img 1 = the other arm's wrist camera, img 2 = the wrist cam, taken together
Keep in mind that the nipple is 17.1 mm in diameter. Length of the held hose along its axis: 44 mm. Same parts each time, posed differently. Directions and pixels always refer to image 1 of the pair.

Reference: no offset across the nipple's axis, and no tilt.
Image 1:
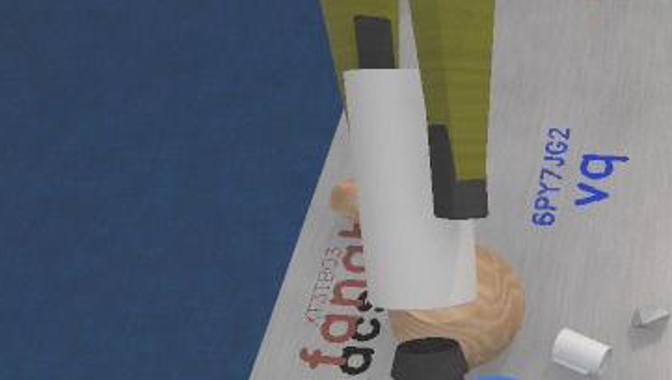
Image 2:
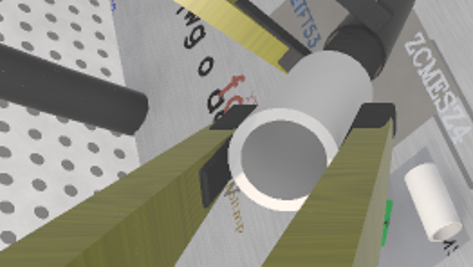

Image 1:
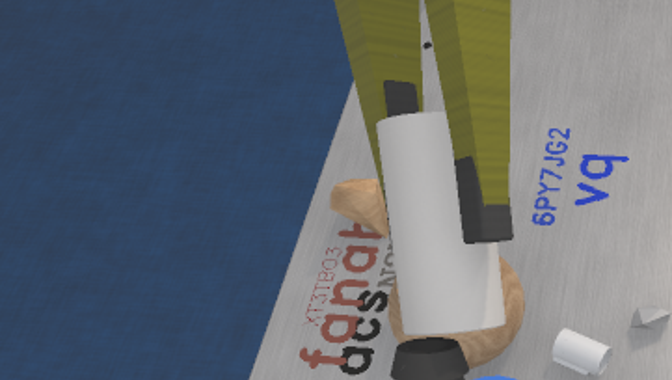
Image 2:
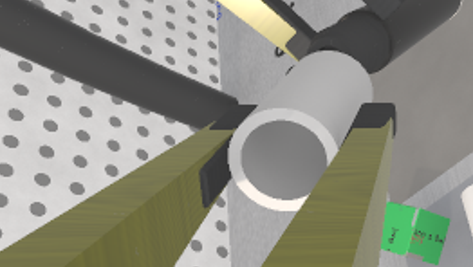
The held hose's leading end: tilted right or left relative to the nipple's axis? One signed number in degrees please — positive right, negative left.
2
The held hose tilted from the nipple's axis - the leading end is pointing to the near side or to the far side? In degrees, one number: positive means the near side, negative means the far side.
10
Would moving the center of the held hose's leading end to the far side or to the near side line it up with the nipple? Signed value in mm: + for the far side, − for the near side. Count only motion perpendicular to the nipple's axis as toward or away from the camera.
-4.4
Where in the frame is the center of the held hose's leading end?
[455, 329]
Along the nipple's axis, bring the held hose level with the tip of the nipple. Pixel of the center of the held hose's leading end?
[456, 338]
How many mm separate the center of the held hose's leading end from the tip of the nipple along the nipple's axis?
2.1 mm

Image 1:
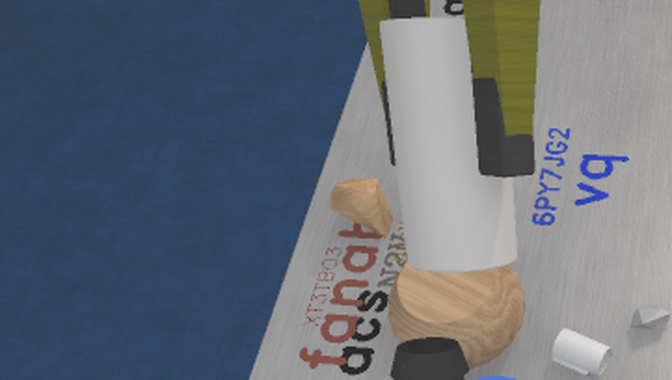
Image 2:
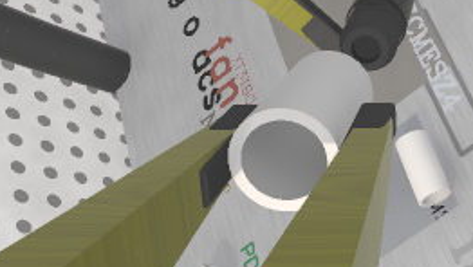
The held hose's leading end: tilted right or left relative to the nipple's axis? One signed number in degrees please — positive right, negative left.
1
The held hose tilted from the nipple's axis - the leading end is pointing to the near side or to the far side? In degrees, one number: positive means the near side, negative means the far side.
-3
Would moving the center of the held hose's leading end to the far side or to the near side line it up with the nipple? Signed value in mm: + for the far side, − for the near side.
3.0
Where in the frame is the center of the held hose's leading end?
[463, 260]
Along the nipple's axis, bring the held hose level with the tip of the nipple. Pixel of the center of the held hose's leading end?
[469, 346]
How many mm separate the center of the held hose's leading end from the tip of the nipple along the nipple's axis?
18.7 mm

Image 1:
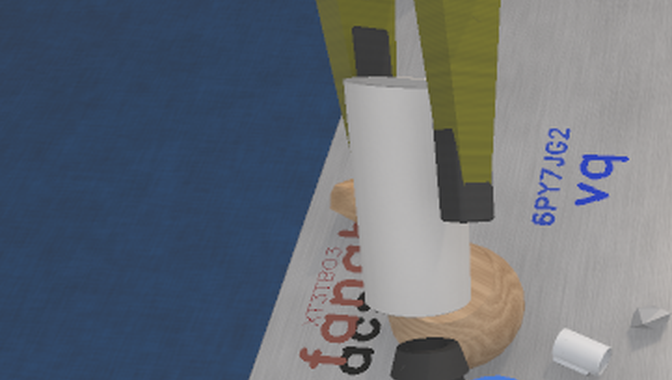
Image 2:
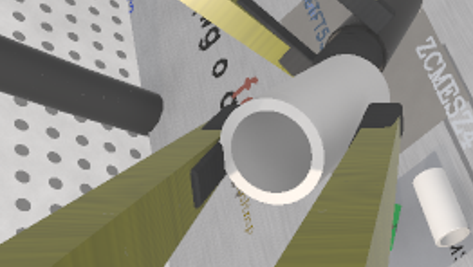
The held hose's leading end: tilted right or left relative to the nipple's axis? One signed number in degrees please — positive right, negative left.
-1
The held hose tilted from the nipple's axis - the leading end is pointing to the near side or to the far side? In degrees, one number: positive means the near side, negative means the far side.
-9
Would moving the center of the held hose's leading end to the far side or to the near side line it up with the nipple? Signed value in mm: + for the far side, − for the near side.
-5.6
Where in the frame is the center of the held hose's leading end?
[419, 298]
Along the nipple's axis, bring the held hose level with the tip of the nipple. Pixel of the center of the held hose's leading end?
[422, 339]
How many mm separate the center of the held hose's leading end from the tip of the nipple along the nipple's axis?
9.2 mm
